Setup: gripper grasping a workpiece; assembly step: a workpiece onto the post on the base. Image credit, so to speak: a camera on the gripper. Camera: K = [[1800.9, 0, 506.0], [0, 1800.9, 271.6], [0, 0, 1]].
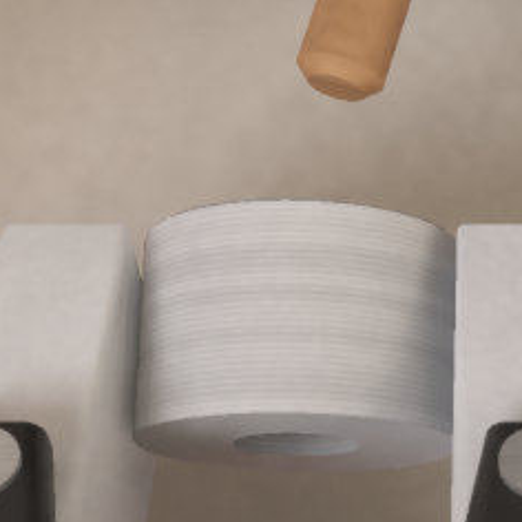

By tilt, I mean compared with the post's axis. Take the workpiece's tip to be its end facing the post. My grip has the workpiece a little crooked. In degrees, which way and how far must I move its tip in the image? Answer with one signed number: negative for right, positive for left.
-15°

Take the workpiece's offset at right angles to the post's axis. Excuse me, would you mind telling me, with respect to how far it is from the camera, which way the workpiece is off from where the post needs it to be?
Too far from the camera

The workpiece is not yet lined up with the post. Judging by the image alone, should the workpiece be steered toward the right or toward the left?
Toward the left
